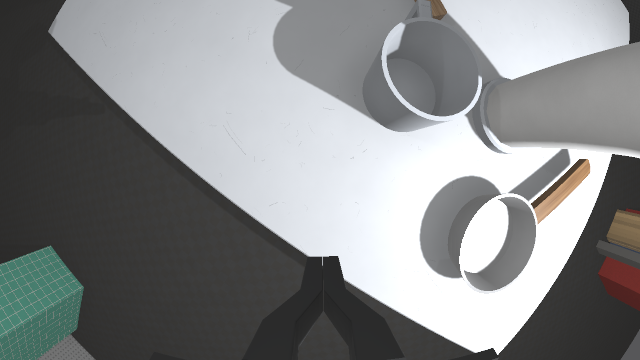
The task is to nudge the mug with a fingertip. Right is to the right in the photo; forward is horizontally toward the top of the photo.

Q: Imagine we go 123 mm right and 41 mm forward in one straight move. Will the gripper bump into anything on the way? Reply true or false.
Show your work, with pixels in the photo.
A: Path of the gripper's tip: [322, 267] to [518, 190]
Height above the table: 135 mm to 135 mm
Nothing is in the way.
Answer: false
